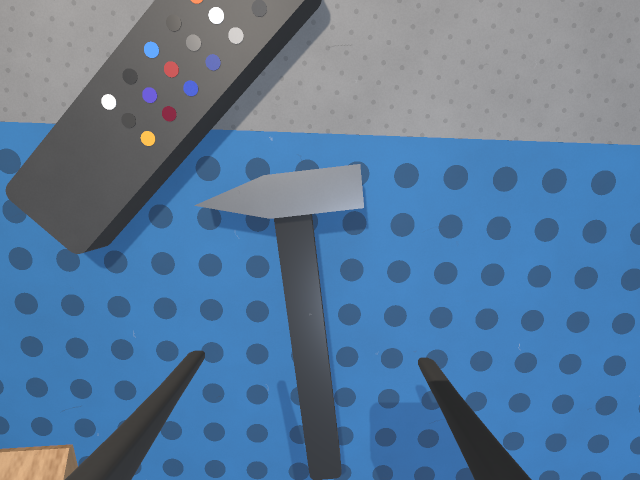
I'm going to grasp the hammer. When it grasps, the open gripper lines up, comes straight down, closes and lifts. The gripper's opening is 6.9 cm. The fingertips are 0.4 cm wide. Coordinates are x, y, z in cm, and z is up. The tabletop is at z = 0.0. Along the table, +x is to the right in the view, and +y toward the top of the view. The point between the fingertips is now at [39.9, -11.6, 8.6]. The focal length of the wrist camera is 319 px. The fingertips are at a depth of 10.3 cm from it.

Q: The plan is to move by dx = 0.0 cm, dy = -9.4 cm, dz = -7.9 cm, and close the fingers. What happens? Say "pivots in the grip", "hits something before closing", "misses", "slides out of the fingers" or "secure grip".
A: pivots in the grip

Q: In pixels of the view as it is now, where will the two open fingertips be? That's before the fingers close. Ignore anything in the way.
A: [260, 427] and [372, 430]
